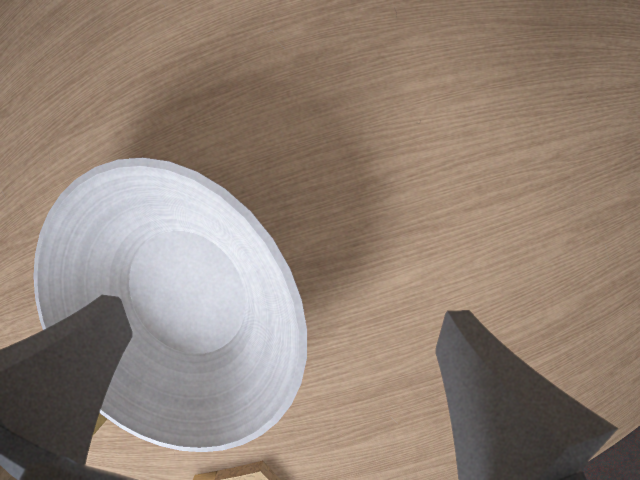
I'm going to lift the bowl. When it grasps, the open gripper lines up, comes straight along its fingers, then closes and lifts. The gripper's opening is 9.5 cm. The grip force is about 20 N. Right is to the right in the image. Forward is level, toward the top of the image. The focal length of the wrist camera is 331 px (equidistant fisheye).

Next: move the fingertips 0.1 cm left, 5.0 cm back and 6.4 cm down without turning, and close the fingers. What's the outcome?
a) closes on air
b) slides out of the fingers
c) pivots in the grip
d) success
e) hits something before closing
c

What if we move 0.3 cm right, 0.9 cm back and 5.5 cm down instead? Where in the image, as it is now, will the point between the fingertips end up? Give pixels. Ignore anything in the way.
(299, 294)

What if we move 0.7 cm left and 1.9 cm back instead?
(254, 384)

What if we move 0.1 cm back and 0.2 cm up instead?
(271, 334)

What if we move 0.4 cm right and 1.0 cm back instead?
(289, 362)
